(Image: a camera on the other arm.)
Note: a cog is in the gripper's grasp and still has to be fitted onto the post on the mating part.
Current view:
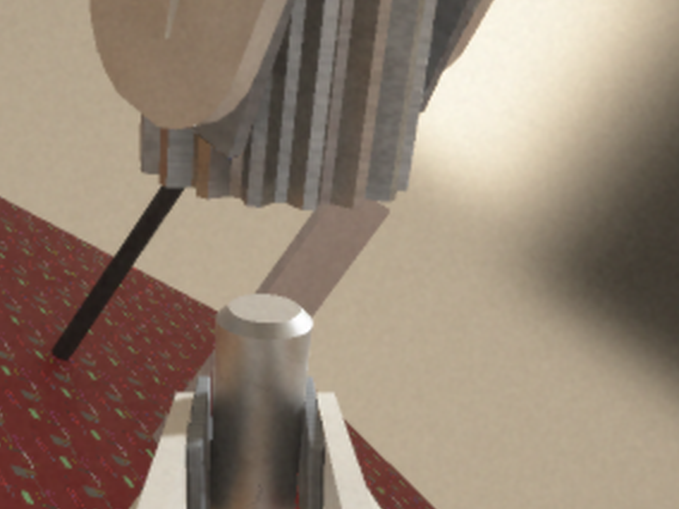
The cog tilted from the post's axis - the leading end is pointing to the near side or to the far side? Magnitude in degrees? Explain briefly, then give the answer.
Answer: If it were straight, the cog would be seen about 75° from end-on
It's seen about 76° from end-on
Its back end leans 76 - 75 = 1° to the far side, so its leading end points to the near side
So: near side, 1 degree
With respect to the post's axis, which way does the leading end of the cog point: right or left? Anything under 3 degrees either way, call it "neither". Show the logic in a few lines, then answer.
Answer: Leading end at (273, 171)
10 mm back along its center line: (282, 78)
If it were straight, that would be at (279, 78)
The difference has a component of 2.3 px right
At about 9.37 px/mm, that's 2.3 / 9.37 = 0.2 mm
Its back end leans asin(0.2 / 10) = 1° that way, so its leading end points left
So: neither
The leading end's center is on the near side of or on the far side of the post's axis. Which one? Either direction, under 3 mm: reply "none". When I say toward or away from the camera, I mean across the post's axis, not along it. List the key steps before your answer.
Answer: Leading end at (273, 171), post at (264, 308)
Gap along the axis ≈ 24.6 mm
Pushed straight on, it lands at (260, 368)
Its miss has a component of 60.3 px to the near side
Scale that way ≈ 3.17 px/mm
Offset = 60.3 / 3.17 = 19.0 mm
So: near side
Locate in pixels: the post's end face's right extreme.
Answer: (301, 310)
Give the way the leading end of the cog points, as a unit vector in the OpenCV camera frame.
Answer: [-0.08, 0.88, 0.47]
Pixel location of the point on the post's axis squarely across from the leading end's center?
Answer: (276, 131)
